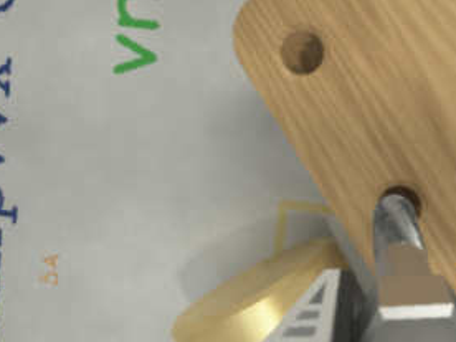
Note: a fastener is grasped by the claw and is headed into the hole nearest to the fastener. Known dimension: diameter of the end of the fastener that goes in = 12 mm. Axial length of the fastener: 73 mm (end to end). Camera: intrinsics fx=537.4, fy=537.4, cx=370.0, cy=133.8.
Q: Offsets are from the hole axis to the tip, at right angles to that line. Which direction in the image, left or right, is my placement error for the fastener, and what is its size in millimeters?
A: Left, 1 mm
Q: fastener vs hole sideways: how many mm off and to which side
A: 1 mm, left
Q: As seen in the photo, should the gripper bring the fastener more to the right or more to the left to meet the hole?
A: It should bring it more to the right.
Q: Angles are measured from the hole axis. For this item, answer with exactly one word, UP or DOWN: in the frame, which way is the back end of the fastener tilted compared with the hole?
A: DOWN
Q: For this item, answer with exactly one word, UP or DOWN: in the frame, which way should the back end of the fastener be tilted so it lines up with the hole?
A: UP
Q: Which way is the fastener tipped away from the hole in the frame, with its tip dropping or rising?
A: rising
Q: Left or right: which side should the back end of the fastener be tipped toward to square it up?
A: Left
